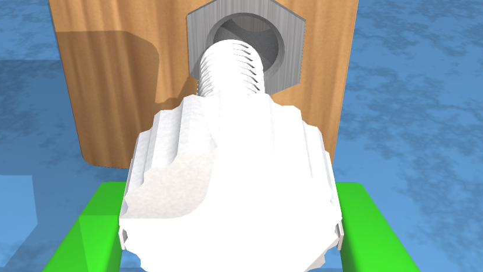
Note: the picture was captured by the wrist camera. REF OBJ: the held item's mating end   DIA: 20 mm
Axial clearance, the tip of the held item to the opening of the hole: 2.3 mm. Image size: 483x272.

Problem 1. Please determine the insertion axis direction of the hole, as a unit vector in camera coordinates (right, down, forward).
[0.14, -0.63, 0.76]
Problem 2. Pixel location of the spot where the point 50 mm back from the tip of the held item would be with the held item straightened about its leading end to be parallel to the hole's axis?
[204, 167]
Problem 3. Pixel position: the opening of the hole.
[244, 50]
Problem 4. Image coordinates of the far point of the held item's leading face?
[225, 90]
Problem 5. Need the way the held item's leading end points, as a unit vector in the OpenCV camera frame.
[0.01, -0.66, 0.75]
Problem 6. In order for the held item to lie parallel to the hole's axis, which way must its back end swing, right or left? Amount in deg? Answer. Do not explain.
Left, 7.5°
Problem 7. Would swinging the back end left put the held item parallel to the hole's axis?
Yes
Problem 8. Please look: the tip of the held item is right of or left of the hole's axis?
Left
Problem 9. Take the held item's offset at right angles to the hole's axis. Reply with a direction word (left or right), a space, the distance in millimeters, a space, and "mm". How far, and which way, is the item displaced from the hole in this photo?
left 3 mm
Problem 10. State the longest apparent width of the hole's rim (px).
66 px
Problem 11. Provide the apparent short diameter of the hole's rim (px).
60 px
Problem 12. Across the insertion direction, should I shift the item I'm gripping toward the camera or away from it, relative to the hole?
I should shift it toward the camera.
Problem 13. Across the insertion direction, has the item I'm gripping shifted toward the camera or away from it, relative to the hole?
It has shifted away from the camera.
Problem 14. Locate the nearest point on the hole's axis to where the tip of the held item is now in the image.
[244, 54]
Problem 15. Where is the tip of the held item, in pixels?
[230, 66]
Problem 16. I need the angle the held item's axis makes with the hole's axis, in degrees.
7.5°
